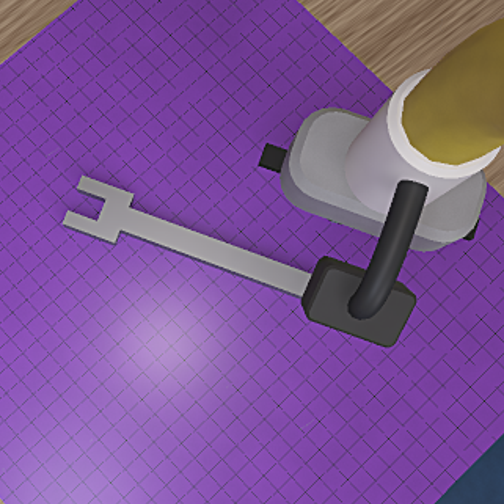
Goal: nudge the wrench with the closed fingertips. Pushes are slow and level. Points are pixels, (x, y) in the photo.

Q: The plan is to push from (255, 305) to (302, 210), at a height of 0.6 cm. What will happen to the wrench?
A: It slides, and turns counterclockwise by about 30° (seen from above).
